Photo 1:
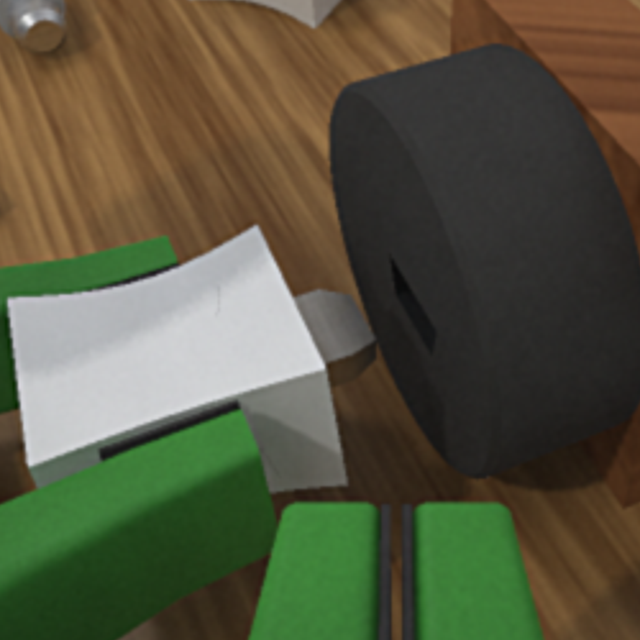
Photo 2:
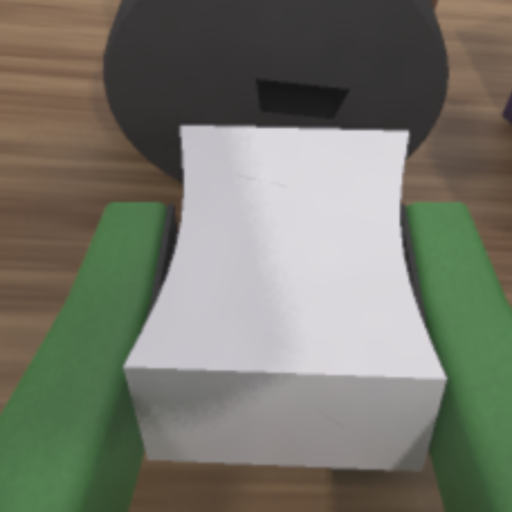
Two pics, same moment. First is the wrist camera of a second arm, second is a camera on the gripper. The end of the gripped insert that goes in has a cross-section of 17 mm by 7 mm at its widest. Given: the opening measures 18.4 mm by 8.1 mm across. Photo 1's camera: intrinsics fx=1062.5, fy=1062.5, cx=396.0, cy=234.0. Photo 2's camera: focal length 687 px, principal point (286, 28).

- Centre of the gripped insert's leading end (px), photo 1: (365, 328)
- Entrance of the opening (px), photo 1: (412, 308)
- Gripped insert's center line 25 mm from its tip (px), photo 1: (213, 377)
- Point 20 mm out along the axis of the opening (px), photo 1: (295, 348)
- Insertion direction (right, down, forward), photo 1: [0.92, -0.30, 0.26]
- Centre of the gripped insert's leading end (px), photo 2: (295, 135)
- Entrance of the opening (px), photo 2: (300, 100)
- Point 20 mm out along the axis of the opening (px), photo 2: (301, 176)
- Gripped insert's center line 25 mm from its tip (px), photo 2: (290, 247)
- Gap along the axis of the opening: 8 mm
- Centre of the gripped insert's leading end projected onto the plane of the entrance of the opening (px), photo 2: (294, 106)
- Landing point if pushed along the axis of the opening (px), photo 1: (411, 312)
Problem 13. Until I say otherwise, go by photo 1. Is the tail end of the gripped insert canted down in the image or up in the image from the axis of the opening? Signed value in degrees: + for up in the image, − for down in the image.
1
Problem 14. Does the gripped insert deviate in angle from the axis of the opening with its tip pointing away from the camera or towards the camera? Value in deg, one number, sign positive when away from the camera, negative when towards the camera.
-2
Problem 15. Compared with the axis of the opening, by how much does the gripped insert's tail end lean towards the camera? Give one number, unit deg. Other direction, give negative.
-2
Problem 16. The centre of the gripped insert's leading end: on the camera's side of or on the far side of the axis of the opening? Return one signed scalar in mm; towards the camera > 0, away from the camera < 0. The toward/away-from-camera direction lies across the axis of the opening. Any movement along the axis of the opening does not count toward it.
-2
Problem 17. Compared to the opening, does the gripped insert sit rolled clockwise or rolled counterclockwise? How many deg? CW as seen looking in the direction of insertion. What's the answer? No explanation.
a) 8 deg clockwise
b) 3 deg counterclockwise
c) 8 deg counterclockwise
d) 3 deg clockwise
c
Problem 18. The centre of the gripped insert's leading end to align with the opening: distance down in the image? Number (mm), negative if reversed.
-1
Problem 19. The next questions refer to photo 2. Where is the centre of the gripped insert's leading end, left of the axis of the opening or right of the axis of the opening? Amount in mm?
1 mm left
